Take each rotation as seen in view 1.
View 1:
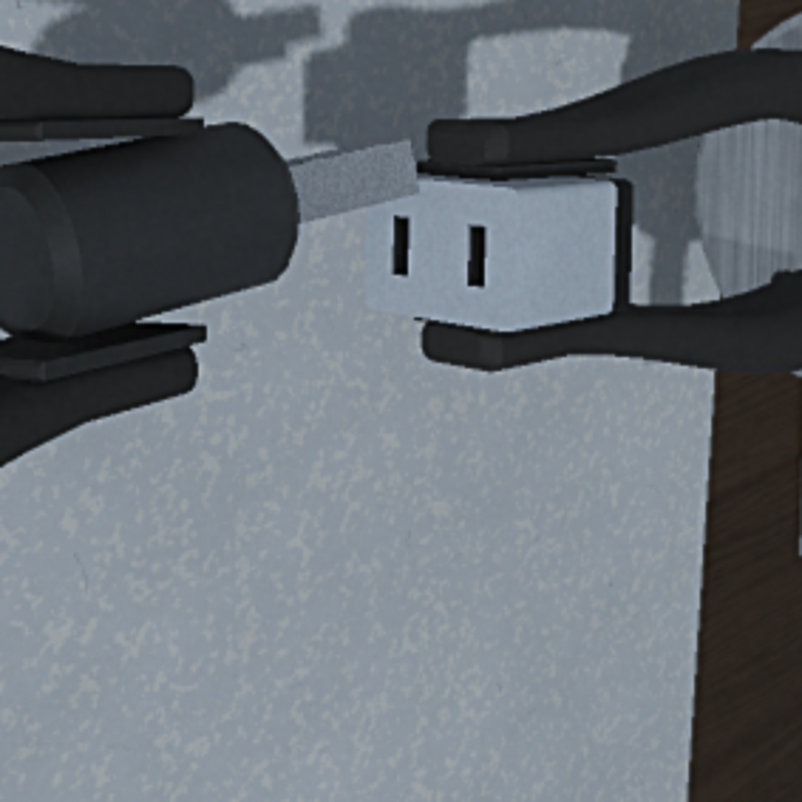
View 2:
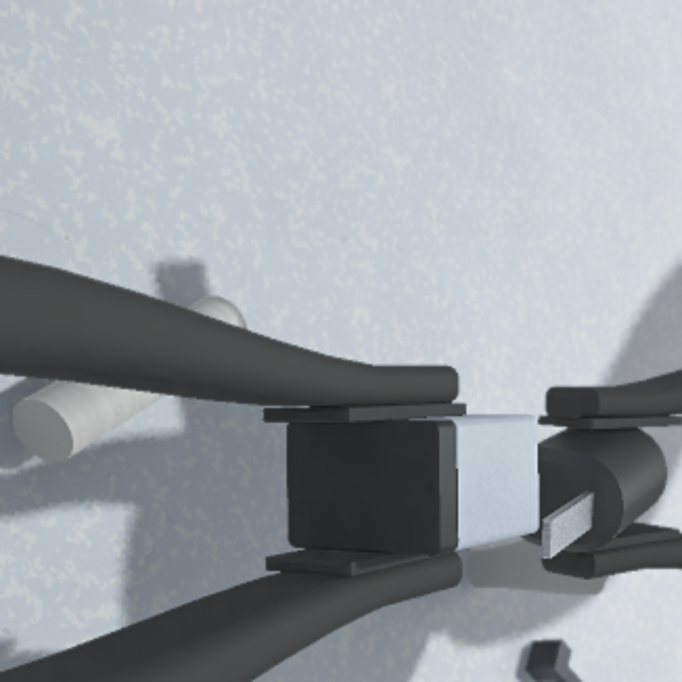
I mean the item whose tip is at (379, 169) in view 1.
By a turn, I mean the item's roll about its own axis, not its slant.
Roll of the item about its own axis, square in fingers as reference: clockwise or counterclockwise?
counterclockwise
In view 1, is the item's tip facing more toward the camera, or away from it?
away
